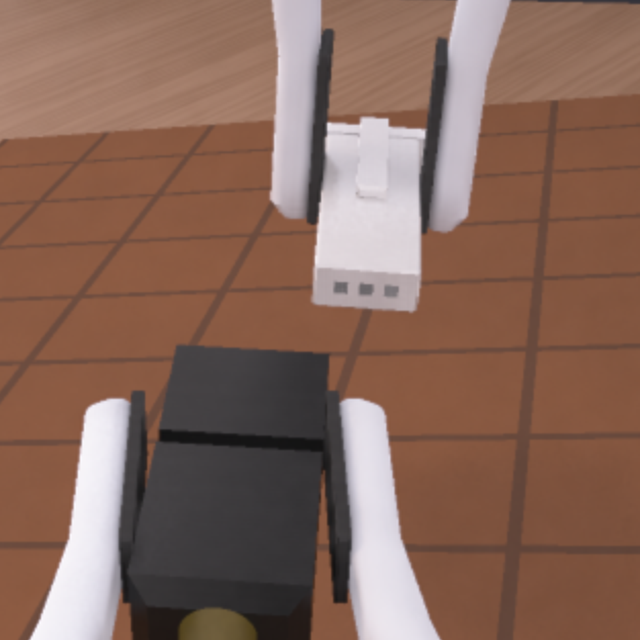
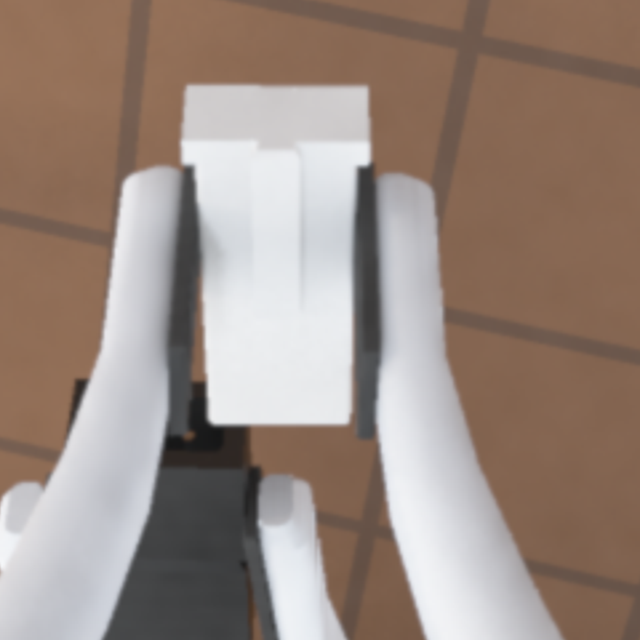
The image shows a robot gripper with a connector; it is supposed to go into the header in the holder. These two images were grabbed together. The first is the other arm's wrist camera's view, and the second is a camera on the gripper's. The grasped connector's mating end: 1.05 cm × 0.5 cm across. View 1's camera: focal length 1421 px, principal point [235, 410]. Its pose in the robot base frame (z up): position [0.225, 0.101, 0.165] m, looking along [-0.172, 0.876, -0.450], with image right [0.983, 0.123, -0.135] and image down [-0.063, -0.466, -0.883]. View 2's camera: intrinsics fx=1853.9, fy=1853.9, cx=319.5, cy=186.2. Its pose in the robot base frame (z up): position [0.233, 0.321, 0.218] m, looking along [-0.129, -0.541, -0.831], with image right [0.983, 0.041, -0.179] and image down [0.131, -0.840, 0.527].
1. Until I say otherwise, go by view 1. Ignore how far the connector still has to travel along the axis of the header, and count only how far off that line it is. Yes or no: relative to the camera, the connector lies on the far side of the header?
No

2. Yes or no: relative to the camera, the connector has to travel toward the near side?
No

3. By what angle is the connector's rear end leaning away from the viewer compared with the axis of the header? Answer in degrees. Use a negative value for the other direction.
0

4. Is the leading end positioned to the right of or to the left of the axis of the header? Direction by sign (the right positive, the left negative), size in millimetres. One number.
10

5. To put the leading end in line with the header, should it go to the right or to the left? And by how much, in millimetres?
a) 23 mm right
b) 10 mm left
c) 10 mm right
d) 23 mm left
b

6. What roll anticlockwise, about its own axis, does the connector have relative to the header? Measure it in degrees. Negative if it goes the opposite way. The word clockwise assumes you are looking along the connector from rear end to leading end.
1
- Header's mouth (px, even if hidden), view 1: [252, 386]
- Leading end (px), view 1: [365, 289]
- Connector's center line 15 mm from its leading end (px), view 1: [369, 211]
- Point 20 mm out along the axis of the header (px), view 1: [268, 272]
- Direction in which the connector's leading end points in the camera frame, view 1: [-0.10, 0.63, -0.77]
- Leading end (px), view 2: [280, 400]
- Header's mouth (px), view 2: [157, 423]
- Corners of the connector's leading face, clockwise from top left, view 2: [212, 375], [349, 375], [349, 426], [209, 426]
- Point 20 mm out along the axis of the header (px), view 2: [142, 252]
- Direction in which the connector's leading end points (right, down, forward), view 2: [-0.01, 0.72, 0.69]
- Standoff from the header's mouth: 10 mm
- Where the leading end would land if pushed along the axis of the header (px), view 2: [281, 479]
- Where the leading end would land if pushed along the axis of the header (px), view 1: [363, 347]

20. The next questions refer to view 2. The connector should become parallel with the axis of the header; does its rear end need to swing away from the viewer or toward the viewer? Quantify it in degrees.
0°
